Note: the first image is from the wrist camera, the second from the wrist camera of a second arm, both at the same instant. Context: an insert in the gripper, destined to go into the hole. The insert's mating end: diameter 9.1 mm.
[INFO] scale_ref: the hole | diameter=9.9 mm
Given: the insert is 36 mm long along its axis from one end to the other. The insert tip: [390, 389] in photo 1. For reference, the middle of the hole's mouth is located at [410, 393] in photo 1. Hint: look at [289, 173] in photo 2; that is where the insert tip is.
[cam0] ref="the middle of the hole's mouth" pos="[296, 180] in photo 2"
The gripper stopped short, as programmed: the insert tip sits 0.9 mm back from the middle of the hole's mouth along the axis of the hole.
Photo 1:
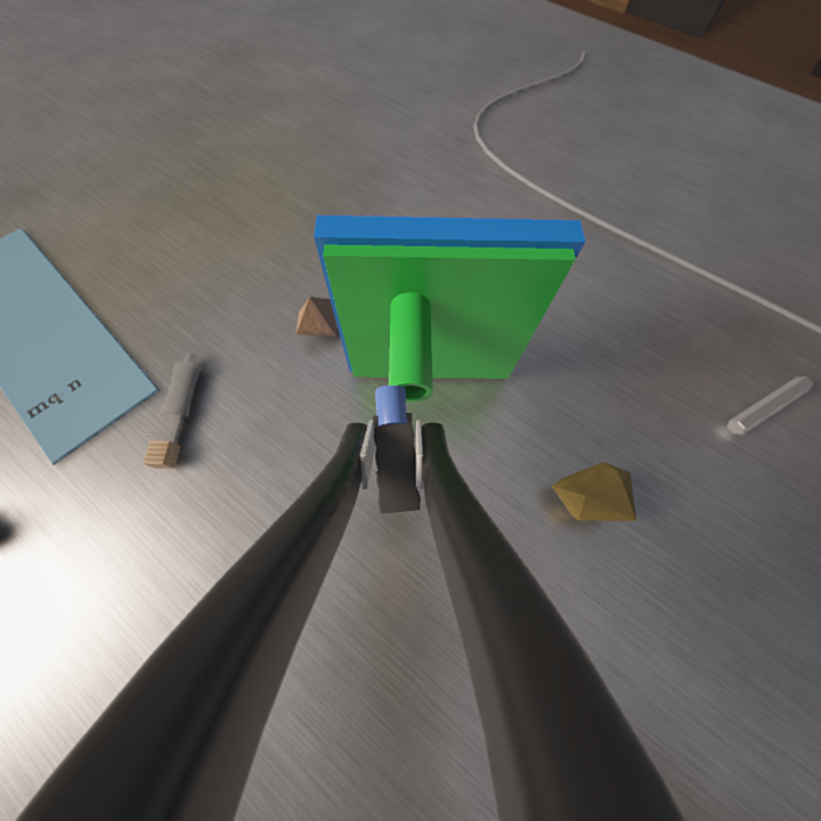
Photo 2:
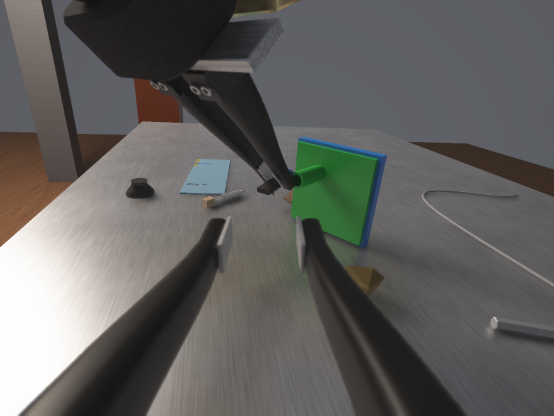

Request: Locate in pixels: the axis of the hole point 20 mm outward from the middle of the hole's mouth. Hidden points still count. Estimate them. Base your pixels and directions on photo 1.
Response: [410, 455]
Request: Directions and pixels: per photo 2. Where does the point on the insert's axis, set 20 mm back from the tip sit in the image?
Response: [275, 183]
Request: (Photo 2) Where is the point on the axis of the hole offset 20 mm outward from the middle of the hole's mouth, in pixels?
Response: [280, 186]
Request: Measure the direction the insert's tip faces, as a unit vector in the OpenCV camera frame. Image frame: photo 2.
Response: [0.57, -0.43, 0.69]
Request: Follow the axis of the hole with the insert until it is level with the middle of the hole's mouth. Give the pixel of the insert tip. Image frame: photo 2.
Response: [290, 173]
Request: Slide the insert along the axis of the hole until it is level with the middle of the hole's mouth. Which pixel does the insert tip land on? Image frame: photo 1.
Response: [390, 387]
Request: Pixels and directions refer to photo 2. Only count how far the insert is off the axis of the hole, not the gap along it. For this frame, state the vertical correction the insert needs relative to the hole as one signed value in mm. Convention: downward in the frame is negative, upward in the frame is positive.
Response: -6.8 mm
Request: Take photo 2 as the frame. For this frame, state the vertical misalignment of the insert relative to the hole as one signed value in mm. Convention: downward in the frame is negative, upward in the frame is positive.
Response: +6.8 mm
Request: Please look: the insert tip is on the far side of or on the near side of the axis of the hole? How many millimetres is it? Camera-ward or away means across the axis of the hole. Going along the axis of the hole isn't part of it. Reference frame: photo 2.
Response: 3.4 mm to the far side
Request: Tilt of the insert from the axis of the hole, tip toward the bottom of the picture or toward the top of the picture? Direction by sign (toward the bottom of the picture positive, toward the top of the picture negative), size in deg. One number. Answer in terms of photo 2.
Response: -10
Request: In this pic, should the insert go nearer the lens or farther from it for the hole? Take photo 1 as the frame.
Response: Farther
